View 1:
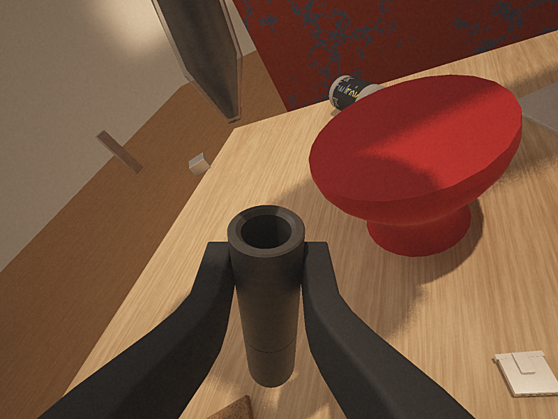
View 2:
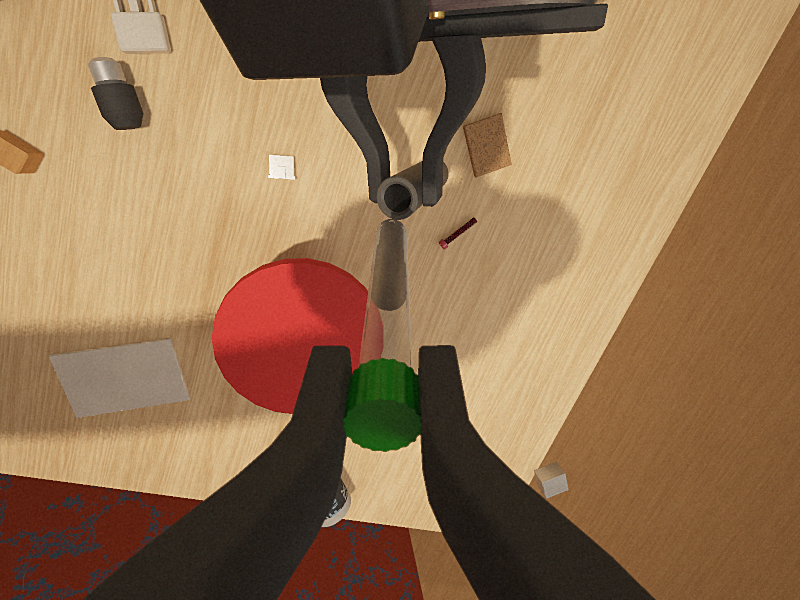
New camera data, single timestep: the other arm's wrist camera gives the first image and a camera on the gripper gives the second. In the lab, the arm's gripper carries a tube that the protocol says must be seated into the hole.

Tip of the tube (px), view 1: [234, 120]
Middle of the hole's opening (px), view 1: [266, 227]
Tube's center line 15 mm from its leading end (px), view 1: [199, 28]
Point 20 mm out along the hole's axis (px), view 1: [263, 144]
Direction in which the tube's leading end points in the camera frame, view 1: [0.29, 0.82, 0.50]
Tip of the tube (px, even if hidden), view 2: [391, 223]
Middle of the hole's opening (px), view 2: [396, 198]
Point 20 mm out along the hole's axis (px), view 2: [380, 209]
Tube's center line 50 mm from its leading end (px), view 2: [388, 296]
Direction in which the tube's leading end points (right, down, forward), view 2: [0.00, -0.54, 0.84]
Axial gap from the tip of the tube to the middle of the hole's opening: 23.0 mm
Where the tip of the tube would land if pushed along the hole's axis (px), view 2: [409, 208]
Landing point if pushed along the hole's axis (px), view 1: [244, 216]
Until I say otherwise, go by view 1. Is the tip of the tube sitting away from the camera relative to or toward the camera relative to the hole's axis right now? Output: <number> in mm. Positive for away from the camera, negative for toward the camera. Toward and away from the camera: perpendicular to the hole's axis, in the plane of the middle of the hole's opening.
4.5
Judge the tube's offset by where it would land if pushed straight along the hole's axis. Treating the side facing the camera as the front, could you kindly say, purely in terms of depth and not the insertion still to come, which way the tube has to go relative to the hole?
Toward the front
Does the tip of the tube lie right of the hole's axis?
No
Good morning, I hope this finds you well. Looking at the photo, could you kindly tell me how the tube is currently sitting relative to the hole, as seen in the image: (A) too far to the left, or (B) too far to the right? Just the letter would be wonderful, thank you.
A
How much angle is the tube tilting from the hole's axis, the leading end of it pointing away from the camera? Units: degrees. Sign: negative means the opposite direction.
-8
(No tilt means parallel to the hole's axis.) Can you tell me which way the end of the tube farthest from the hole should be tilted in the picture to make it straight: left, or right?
Right
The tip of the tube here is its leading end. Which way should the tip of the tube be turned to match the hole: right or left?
Left
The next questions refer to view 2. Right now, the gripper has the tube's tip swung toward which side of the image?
Left
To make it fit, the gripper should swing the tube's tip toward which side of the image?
Right
